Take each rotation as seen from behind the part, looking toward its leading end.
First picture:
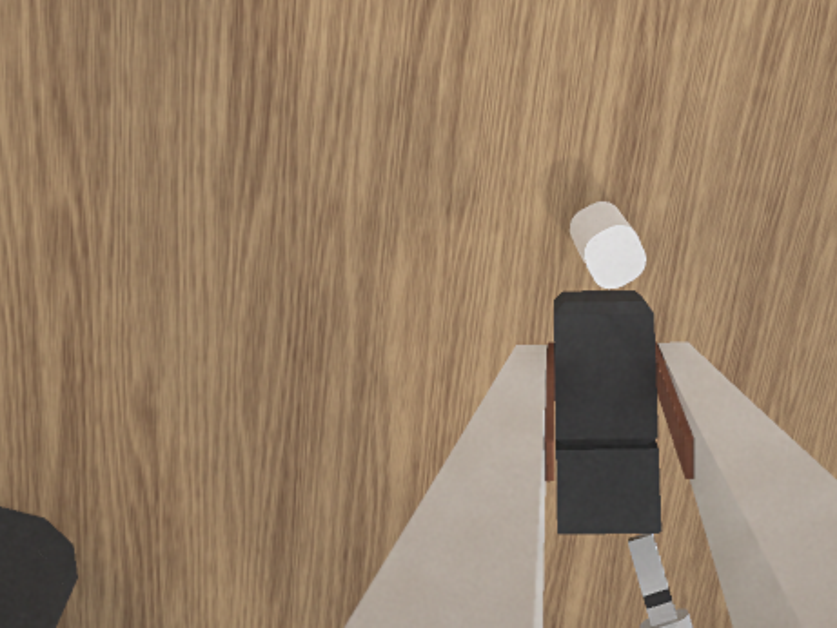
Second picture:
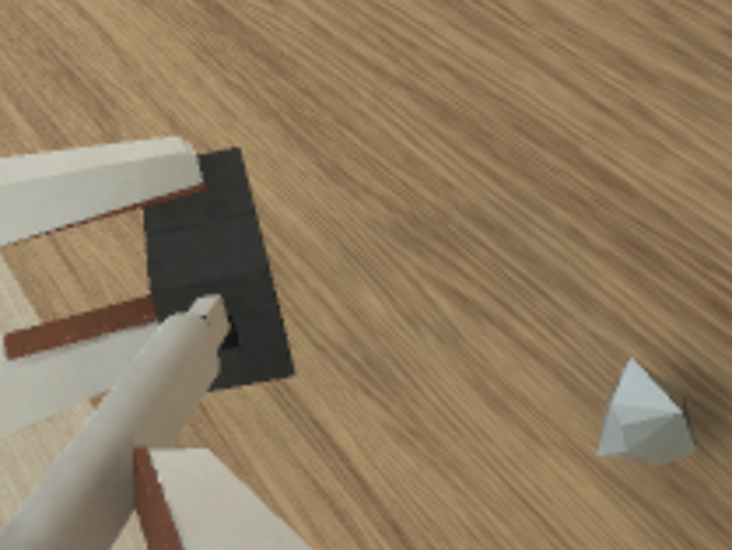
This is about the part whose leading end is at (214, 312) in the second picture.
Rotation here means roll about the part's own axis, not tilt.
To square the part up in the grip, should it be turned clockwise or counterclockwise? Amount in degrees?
16° clockwise

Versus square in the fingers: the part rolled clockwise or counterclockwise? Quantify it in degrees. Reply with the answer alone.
16° counterclockwise
